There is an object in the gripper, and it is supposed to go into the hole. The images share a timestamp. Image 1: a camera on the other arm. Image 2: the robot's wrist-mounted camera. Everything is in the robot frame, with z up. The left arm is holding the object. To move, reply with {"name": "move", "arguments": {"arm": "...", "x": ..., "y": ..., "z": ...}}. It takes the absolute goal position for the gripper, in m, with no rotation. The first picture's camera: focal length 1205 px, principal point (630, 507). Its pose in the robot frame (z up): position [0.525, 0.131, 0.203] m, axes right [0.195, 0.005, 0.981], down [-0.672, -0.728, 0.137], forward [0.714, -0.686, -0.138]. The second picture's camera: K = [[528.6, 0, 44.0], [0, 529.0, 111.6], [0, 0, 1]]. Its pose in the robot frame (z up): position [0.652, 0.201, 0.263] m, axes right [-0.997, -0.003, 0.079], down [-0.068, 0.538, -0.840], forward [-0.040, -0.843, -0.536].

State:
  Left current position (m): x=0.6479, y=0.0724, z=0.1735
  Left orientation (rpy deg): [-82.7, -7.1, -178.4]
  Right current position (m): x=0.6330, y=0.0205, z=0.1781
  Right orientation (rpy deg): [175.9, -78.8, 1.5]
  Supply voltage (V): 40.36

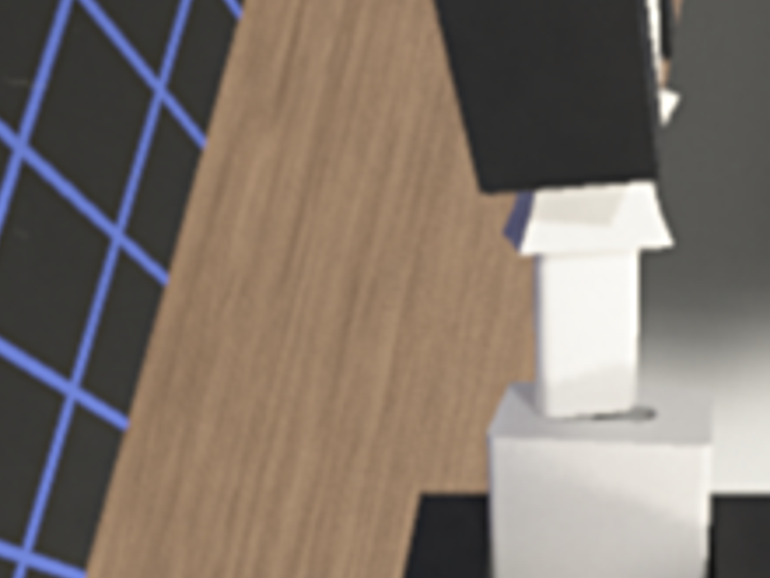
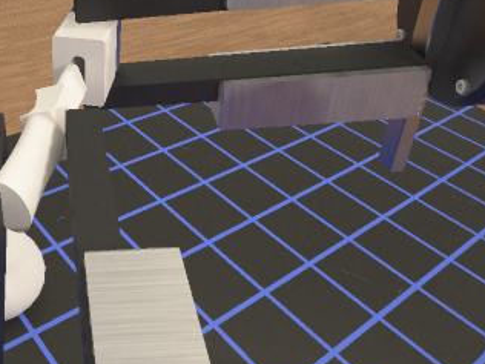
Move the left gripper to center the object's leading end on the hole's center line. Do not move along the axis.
{"name": "move", "arguments": {"arm": "left", "x": 0.6476, "y": 0.0726, "z": 0.1760}}
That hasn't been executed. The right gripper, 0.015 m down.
{"name": "move", "arguments": {"arm": "right", "x": 0.6330, "y": 0.0205, "z": 0.1631}}
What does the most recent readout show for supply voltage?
40.36 V
